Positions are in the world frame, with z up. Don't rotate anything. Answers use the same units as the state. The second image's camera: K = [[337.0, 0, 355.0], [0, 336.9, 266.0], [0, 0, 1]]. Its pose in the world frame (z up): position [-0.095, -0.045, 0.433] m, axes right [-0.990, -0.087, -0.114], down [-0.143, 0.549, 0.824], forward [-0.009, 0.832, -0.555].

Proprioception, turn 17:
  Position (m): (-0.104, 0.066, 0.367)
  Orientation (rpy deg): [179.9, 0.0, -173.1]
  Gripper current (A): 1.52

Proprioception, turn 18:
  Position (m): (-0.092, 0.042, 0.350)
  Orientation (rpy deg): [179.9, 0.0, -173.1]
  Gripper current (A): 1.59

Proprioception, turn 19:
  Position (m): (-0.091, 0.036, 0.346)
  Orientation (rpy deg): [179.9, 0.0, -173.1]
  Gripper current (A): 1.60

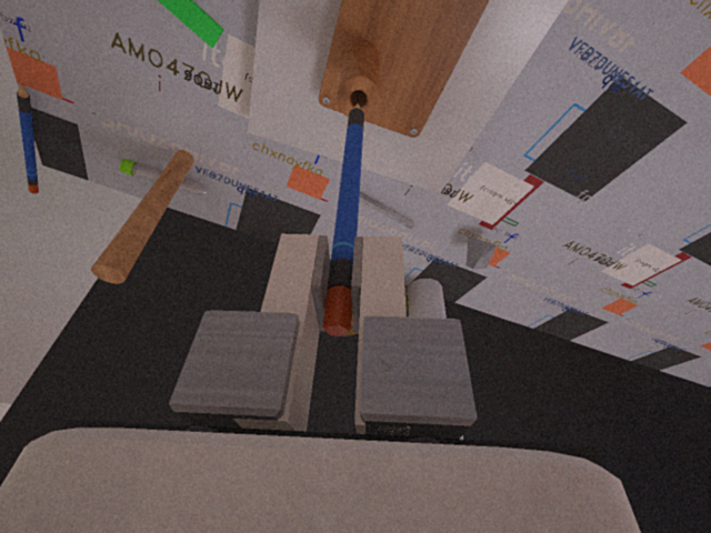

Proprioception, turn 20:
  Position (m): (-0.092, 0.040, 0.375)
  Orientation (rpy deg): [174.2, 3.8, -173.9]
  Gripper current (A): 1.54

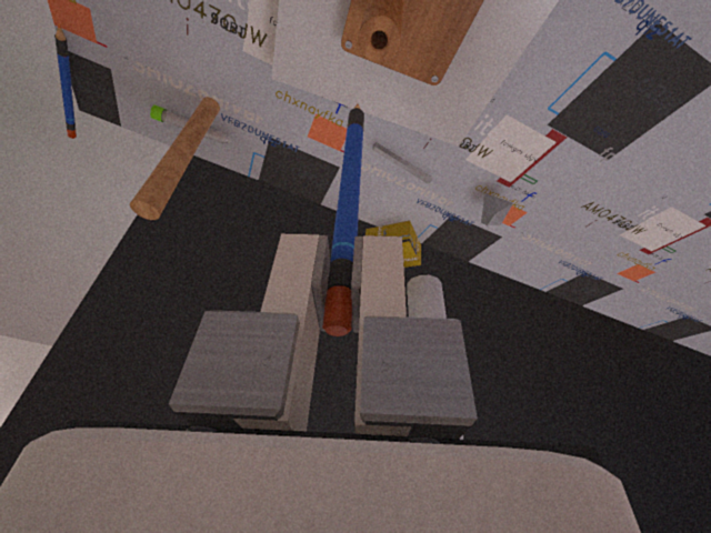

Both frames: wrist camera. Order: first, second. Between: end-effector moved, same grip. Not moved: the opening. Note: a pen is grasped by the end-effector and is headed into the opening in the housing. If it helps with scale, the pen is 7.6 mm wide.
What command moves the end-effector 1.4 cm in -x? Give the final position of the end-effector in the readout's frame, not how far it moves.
(-0.106, 0.040, 0.375)
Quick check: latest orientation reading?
[174.2, 3.8, -173.9]
